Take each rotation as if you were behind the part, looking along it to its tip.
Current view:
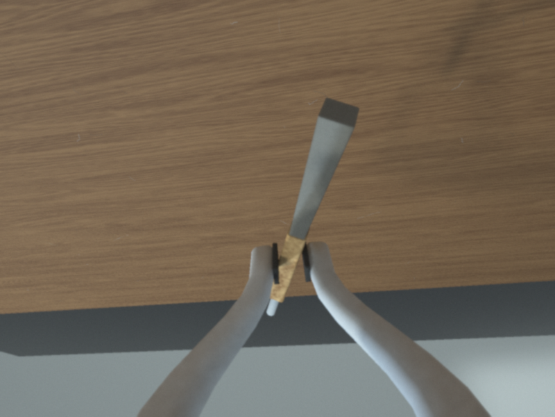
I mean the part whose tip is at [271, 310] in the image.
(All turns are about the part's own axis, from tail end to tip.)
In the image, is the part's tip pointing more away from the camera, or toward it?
Away
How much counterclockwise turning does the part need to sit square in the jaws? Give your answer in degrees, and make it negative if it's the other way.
+18
